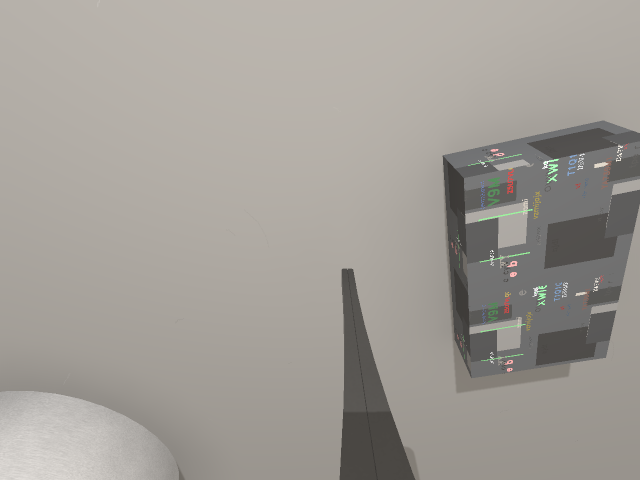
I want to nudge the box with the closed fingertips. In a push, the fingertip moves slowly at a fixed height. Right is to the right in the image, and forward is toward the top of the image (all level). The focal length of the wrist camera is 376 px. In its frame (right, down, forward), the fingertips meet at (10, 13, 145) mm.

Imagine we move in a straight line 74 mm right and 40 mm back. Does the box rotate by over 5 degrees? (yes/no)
yes

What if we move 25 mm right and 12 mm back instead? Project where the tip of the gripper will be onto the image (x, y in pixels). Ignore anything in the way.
(408, 297)
